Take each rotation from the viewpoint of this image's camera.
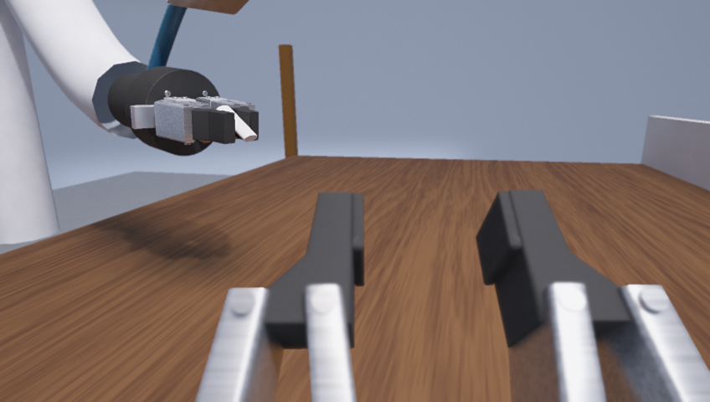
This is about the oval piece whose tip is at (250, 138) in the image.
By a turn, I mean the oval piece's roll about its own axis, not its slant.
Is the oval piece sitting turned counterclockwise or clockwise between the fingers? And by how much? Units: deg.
Counterclockwise, 5 degrees

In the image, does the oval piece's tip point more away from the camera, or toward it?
Toward
